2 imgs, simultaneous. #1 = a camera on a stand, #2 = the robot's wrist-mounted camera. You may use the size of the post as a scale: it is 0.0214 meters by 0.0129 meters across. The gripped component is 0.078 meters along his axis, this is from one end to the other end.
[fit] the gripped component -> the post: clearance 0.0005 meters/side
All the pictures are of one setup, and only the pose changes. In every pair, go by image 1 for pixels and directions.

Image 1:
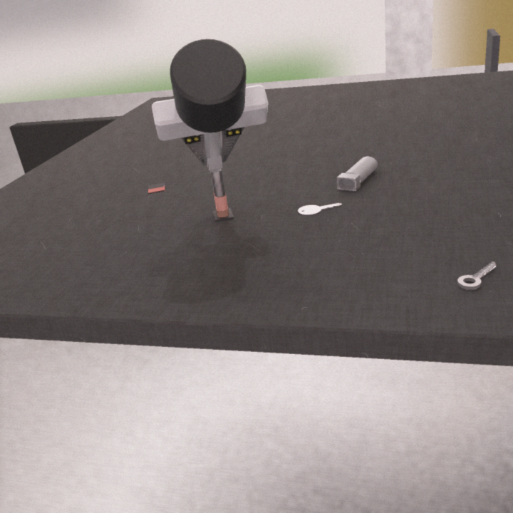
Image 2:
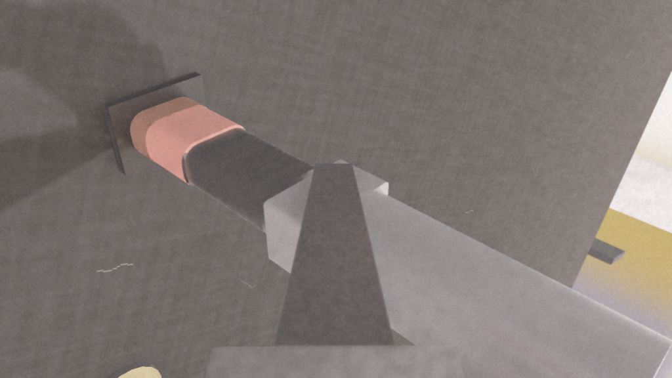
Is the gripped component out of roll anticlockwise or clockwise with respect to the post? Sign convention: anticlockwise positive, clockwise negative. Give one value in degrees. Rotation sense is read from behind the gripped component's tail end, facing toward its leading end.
0
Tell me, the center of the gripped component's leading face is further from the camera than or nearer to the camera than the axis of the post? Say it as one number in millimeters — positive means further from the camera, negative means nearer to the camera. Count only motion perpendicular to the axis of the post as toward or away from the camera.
0.0
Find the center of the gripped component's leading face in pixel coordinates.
[215, 166]

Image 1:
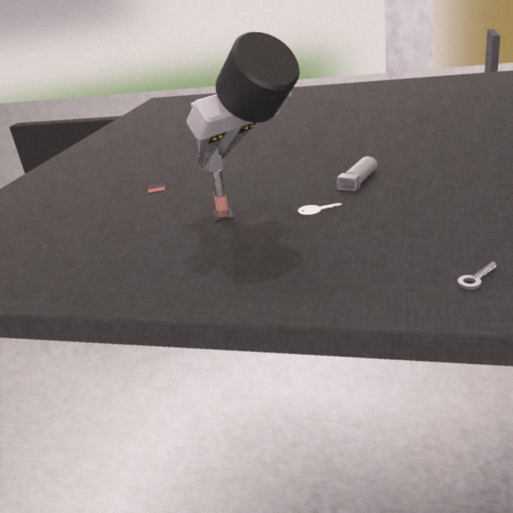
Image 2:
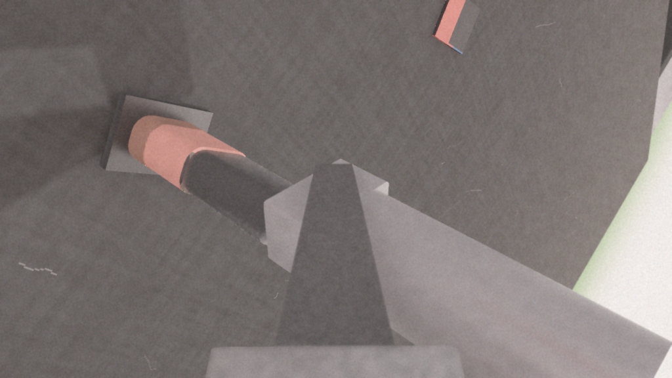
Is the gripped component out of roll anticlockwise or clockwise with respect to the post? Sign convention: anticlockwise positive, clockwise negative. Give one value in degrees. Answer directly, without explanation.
+30
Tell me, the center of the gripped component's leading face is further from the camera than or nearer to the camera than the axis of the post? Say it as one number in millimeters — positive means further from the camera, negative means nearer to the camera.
0.0
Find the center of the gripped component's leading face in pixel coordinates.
[211, 168]

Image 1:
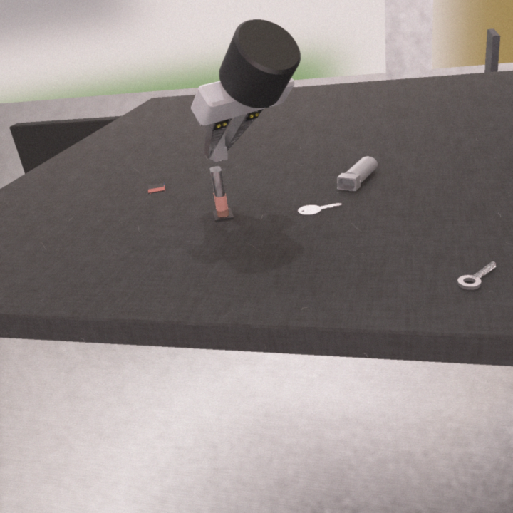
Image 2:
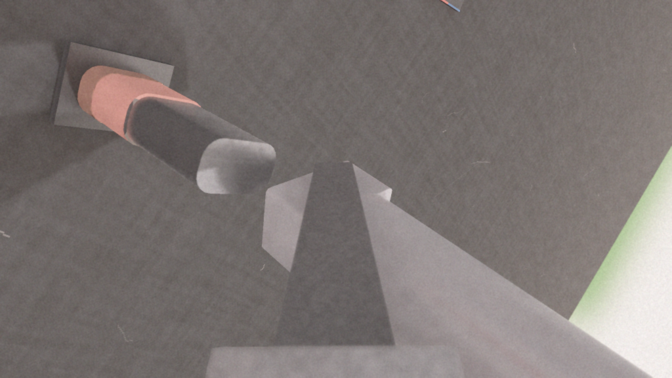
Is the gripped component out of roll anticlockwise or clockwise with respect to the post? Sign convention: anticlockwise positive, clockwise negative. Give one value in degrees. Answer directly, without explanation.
+21
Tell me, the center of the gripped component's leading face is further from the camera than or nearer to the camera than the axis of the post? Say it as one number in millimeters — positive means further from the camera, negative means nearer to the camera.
+17.2
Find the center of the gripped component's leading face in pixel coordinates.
[217, 158]
